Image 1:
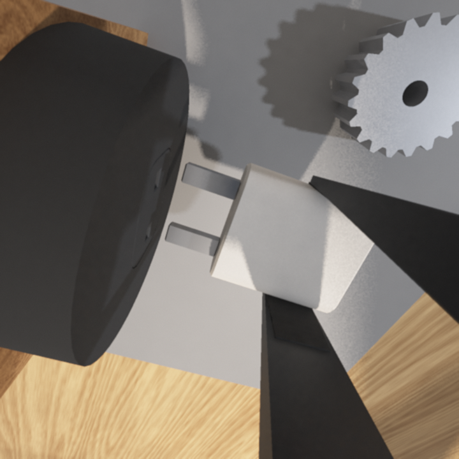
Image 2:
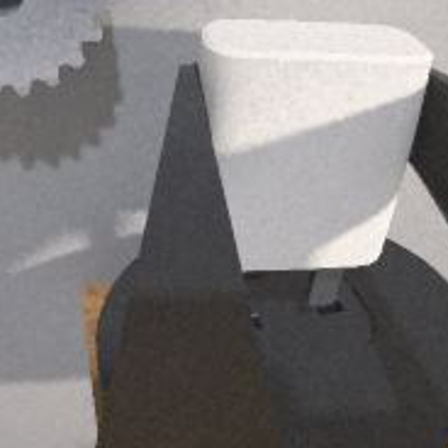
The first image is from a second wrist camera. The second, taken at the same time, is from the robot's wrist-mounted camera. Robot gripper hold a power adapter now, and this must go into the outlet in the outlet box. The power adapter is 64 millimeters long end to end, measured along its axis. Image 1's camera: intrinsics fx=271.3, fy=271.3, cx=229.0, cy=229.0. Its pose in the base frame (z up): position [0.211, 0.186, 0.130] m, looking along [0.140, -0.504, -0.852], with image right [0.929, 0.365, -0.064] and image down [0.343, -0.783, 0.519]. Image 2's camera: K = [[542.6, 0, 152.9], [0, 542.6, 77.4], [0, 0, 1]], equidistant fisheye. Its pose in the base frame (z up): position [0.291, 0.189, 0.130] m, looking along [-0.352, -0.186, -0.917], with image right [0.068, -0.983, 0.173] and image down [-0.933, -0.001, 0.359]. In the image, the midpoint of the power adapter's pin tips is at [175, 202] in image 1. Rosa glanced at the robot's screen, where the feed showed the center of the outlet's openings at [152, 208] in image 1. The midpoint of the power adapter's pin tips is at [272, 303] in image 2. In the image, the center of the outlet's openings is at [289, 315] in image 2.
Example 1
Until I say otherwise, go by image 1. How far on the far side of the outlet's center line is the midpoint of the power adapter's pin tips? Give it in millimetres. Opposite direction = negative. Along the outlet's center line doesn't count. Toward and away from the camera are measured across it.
-4.5
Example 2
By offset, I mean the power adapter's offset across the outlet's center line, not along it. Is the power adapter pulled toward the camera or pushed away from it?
pulled
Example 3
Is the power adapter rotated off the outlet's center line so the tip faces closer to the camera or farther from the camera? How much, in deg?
Farther, 1 degree
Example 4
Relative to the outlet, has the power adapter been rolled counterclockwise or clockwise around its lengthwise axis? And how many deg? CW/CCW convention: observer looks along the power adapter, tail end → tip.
Clockwise, 10 degrees
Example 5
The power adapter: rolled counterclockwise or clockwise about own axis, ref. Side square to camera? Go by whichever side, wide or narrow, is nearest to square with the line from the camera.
Counterclockwise
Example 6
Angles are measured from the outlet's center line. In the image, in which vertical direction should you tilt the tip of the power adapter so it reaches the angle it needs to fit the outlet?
Down
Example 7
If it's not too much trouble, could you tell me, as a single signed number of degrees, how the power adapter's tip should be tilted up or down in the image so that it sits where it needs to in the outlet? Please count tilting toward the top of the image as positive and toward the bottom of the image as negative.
-2°
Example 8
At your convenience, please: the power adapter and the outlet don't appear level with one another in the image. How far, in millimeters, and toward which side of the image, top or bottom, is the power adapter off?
Toward the top, 4.3 mm
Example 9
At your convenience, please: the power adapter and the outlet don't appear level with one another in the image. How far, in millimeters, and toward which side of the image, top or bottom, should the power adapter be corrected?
Toward the bottom, 4.3 mm
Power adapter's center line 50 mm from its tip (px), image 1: [311, 248]
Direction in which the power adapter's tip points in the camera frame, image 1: [-0.94, -0.32, -0.08]
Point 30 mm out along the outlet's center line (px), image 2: [308, 218]
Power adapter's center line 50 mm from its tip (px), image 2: [309, 110]
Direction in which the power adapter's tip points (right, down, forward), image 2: [-0.02, 0.92, 0.39]
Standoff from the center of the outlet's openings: 7.6 mm
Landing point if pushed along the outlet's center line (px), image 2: [268, 324]
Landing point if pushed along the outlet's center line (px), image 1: [153, 195]
